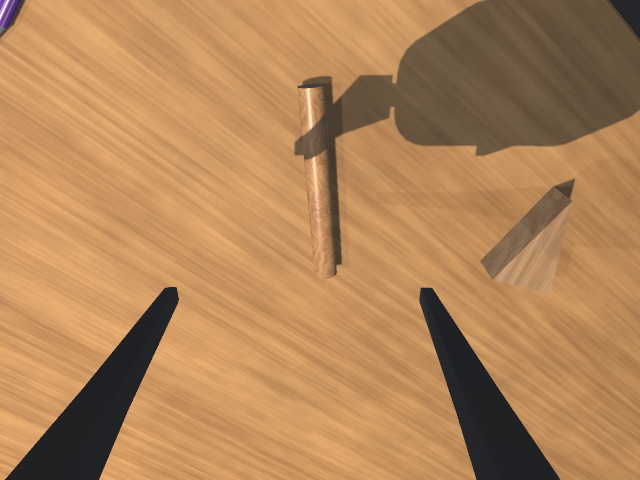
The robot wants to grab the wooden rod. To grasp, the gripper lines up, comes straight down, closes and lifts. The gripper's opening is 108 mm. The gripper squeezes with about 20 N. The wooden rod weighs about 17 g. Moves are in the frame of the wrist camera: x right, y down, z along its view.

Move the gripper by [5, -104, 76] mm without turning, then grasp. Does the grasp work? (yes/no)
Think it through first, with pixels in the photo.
Open fingertips: [226, 111] and [399, 111]
Their height above the table: 6 mm
Way in: clear.
The fingers overlap it by 11 mm from their tips.
Width at the pads: 16 mm
Once gripped, the pads press on it head-on.
Weight: about 17 g
Center of mass: [319, 189], 51 mm horizontally from the middle of where it's gripped
The pads can hold that.
Answer: yes
